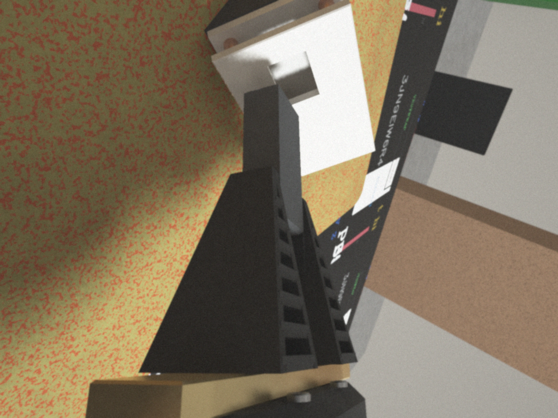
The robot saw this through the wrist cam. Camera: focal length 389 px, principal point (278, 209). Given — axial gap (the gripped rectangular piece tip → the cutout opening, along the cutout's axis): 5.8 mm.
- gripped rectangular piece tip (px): (272, 102)
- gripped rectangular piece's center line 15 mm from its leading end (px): (273, 141)
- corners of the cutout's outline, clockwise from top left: (267, 66), (306, 50), (319, 94), (285, 107)
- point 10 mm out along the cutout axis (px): (301, 102)
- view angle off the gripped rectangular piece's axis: 55°
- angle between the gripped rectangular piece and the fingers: 0°
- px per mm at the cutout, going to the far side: 2.2
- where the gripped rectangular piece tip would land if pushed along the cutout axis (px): (269, 90)
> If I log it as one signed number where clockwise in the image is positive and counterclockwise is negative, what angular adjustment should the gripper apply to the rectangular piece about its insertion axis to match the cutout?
5°
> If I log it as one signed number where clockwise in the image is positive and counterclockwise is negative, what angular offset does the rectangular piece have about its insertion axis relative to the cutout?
-5°
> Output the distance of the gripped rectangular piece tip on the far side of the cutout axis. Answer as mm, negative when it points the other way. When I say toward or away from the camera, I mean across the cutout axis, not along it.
0.5
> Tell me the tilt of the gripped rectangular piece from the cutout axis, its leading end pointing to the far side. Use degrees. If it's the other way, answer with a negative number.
-8
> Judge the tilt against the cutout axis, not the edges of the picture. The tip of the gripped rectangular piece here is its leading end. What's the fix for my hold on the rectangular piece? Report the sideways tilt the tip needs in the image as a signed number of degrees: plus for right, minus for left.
-12°
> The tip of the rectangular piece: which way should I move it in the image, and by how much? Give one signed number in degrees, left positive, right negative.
12°
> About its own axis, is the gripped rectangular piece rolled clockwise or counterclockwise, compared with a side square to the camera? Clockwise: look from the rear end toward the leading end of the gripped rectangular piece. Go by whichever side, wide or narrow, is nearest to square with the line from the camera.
counterclockwise
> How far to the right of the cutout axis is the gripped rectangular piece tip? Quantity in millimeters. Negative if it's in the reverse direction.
-9.1
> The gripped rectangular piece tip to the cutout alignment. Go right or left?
right
